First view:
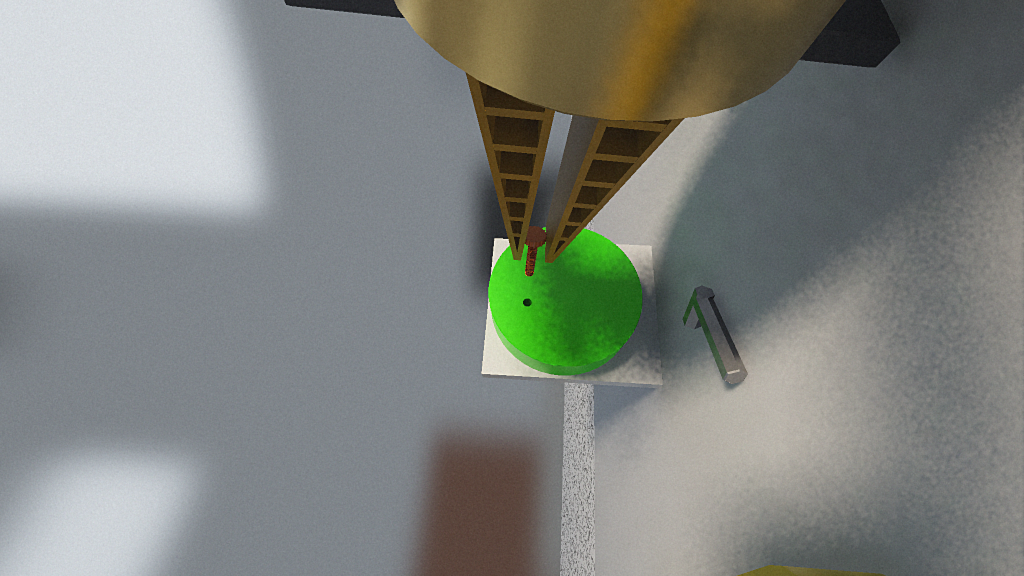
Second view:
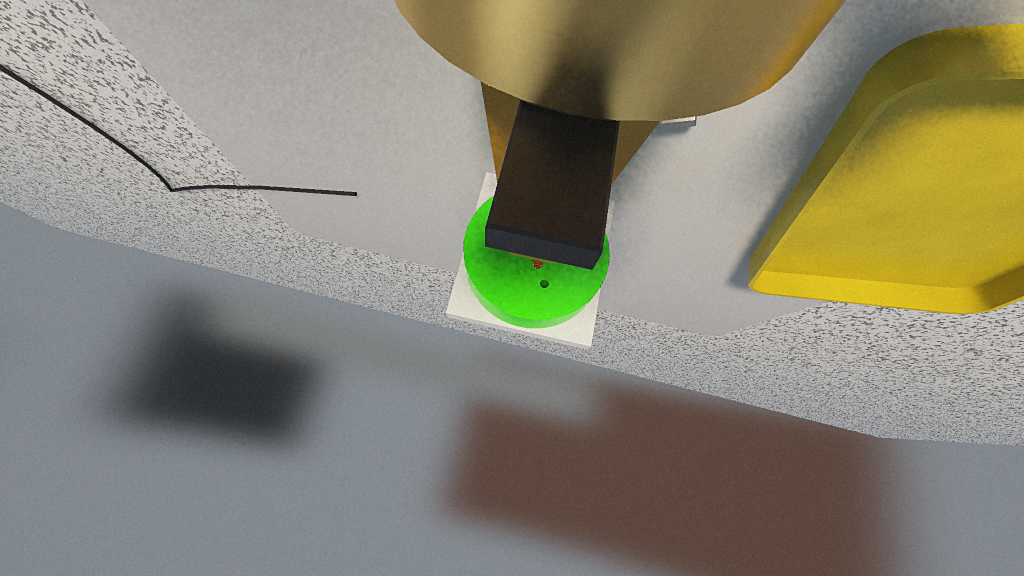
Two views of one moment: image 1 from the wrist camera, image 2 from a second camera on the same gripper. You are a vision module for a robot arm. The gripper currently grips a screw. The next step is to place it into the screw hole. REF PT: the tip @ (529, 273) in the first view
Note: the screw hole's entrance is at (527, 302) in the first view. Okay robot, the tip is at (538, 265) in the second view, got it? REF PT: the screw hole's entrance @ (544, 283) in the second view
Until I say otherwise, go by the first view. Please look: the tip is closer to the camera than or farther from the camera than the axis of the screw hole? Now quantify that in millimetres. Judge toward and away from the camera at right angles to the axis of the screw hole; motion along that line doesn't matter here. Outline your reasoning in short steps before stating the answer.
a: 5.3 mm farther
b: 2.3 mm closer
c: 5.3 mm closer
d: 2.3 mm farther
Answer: The first view: tip at (529, 273), screw hole at (527, 302)
The second view: tip at (538, 265), screw hole at (544, 283)
Let g be the gap along the axis, d the offset away from the first view's camera, and s the offset to the right in the first view
s ≈ 0.2 mm
In the first view it looks 12.7 mm out along the axis: 0.37 g + 0.93 d = 12.7
In the second view it looks 6.7 mm out along the axis: 0.35 g - 0.15 d + 0.93 s = 6.7
Solving: g = 20.9 mm, d = 5.3 mm
=> a
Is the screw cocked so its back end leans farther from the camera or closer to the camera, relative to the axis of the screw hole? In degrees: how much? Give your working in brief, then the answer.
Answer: If it were straight, the screw would be seen about 26° from end-on
It's seen about 42° from end-on
Its back end leans 42 - 26 = 16° farther from the camera, so its tip points closer to the camera
=> farther, 16°
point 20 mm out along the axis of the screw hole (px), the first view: (528, 285)
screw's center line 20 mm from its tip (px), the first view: (533, 239)
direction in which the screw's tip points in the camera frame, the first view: [-0.06, 0.64, 0.77]
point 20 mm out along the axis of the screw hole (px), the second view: (550, 269)
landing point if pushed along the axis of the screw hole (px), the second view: (533, 280)
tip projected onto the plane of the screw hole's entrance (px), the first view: (528, 292)
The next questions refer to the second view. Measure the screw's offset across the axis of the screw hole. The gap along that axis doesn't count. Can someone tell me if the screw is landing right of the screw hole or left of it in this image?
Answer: It's landing left of it.
